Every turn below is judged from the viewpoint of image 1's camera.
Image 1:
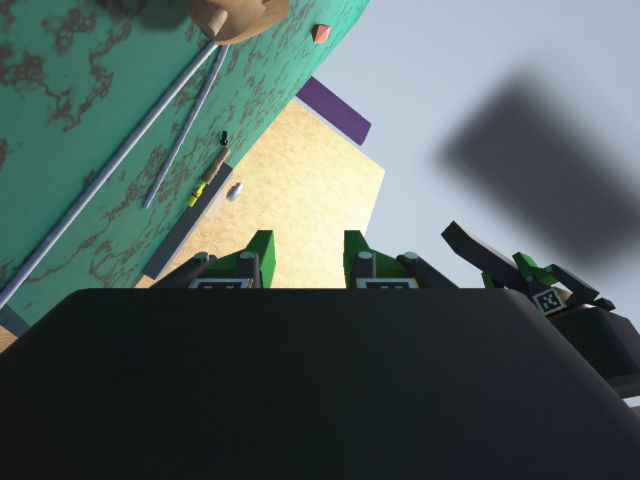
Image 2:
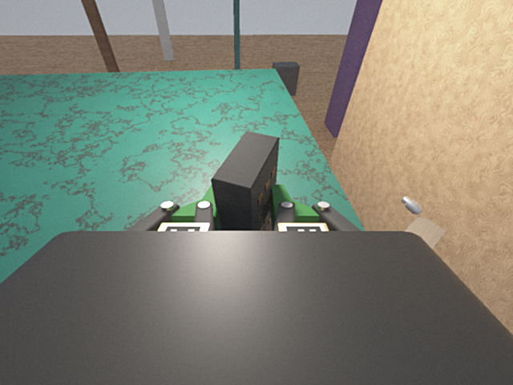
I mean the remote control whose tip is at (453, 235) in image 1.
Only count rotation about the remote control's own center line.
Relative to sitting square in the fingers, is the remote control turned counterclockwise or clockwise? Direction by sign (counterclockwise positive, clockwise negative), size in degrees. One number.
20
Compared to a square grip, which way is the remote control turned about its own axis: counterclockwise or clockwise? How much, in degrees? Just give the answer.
Counterclockwise, 20 degrees
